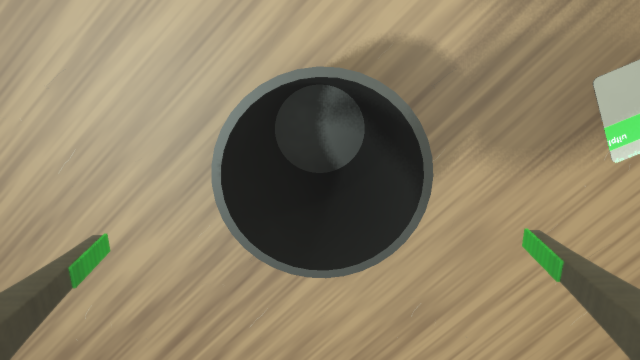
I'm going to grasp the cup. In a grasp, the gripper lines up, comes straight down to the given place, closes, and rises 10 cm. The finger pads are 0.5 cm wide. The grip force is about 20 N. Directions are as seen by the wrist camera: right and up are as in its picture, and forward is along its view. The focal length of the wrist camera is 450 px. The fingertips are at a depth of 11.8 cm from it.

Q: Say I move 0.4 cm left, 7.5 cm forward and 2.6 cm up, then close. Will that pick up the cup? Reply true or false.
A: true

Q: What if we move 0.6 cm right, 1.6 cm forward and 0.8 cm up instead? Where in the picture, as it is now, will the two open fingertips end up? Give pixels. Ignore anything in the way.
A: [153, 208] and [517, 204]

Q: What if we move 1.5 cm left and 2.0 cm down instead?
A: [53, 318] and [467, 312]
